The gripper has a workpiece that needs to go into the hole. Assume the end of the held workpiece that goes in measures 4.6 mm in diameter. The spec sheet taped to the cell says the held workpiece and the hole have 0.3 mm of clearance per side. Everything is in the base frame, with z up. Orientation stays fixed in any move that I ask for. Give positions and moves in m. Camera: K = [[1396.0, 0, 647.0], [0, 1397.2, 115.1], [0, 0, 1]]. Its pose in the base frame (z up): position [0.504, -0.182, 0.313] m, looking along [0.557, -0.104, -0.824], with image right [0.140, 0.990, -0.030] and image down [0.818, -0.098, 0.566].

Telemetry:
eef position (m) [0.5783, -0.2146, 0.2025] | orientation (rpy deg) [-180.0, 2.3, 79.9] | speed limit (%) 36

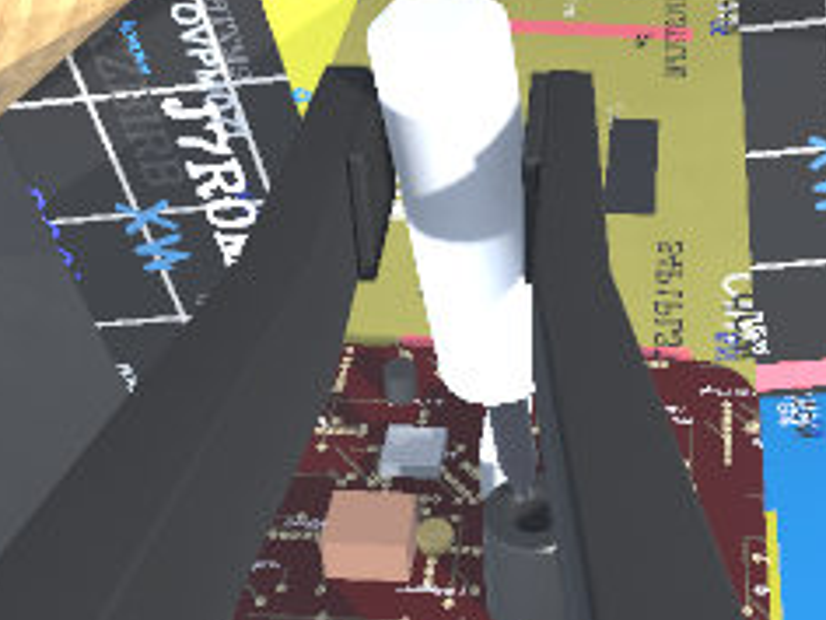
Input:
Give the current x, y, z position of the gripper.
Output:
[0.5783, -0.2146, 0.2025]
